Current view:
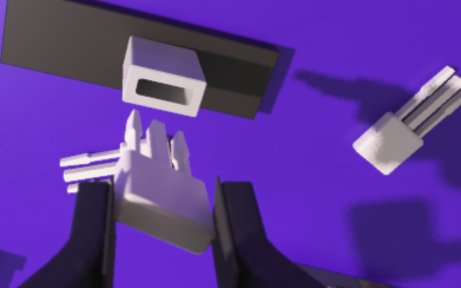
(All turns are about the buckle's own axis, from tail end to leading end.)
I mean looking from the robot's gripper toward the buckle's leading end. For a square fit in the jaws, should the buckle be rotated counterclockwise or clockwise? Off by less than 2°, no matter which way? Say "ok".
counterclockwise
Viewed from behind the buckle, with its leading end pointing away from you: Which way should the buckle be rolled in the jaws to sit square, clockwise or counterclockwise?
counterclockwise
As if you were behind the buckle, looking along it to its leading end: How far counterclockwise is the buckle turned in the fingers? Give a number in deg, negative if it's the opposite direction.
-28
